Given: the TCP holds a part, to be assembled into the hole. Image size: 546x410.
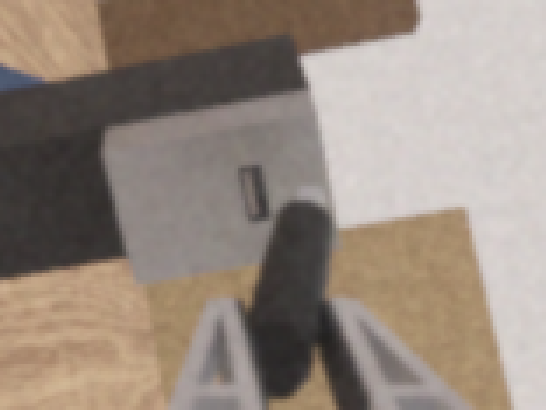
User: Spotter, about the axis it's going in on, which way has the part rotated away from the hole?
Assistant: Clockwise

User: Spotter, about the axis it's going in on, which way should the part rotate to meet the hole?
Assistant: Counterclockwise

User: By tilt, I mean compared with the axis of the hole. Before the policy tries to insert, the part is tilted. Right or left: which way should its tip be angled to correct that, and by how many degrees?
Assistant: Left, 12 degrees

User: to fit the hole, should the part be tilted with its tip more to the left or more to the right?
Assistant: left

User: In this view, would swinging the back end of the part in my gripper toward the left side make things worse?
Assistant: Yes

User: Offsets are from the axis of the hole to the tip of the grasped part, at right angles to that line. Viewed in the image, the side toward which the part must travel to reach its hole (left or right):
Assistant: Left

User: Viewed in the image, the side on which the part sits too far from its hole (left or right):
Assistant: Right

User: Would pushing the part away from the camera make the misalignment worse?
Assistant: No

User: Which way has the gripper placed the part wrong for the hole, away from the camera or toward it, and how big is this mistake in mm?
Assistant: Toward the camera, 2.6 mm.

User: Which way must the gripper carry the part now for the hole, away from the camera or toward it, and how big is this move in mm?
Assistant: Away from the camera, 2.6 mm.
